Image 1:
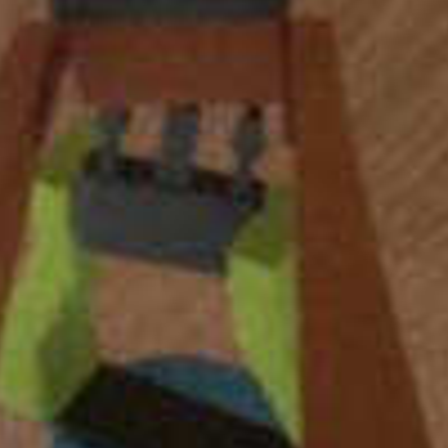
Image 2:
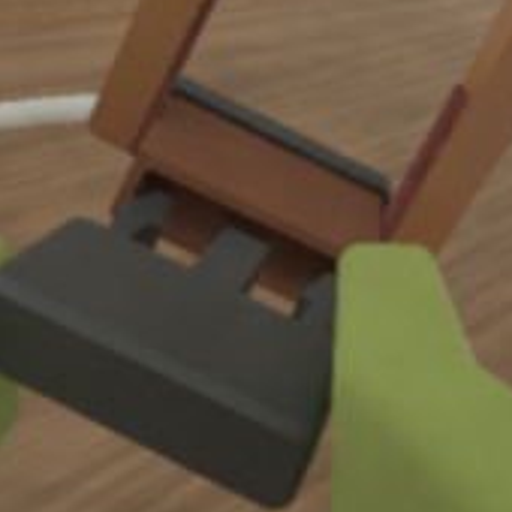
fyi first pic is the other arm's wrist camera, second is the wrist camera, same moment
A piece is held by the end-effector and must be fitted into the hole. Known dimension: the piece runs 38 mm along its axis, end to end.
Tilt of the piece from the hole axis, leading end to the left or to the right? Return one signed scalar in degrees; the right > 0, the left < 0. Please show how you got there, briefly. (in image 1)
Leading end at [185, 97]
30 mm back along its center line: [168, 222]
If it were straight, that would be at [199, 209]
The difference has a component of 32.2 px to the left
At about 5.45 px/mm, that's 32.2 / 5.45 = 5.9 mm
Its tail end leans asin(5.9 / 30) = 11° that way, so its leading end points to the right
=> 11

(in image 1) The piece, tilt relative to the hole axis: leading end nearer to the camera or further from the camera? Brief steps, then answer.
Leading end at [185, 97]
30 mm back along its center line: [168, 222]
If it were straight, that would be at [199, 209]
The difference has a component of 11.5 px nearer to the camera
At about 4.15 px/mm, that's 11.5 / 4.15 = 2.8 mm
Its tail end leans asin(2.8 / 30) = 5° that way, so its leading end points further from the camera
=> Further

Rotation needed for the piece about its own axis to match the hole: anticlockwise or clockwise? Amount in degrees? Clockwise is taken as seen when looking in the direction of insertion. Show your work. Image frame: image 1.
Across its leading end, its midline runs from [108, 82] to [263, 110]
Matched to the hole, that would run from [106, 87] to [263, 106]
So it's rolled about 5° anticlockwise
=> Clockwise, 5°

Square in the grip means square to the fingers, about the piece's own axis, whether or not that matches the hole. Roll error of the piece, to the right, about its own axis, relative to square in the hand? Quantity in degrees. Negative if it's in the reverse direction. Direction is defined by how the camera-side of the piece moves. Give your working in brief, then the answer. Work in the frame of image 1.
Across its leading end, its midline runs from [108, 82] to [263, 110]
Square in the fingers, that would run from [119, 66] to [254, 128]
So it's rolled about 22° to the right
=> 22

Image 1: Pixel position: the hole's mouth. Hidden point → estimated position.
[181, 84]

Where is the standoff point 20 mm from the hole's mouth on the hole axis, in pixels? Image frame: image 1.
[191, 163]

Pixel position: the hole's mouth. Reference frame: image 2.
[244, 240]

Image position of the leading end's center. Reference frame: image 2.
[241, 255]

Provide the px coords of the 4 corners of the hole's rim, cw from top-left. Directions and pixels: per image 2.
[145, 165], [363, 271], [339, 312], [124, 208]

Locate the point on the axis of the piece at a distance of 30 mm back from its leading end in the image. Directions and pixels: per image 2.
[160, 356]

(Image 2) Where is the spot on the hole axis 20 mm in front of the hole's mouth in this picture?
[217, 330]

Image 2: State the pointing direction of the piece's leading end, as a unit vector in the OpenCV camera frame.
[0.17, -0.13, 0.98]

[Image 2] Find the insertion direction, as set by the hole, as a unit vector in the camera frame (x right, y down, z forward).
[0.06, -0.32, 0.95]

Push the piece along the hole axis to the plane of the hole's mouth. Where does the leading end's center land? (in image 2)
[245, 242]

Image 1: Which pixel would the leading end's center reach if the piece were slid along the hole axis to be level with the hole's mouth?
[183, 83]

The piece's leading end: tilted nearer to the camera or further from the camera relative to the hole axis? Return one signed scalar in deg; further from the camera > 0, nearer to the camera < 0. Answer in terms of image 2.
9

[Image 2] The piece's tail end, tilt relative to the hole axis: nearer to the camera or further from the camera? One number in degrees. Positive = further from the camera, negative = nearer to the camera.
-9
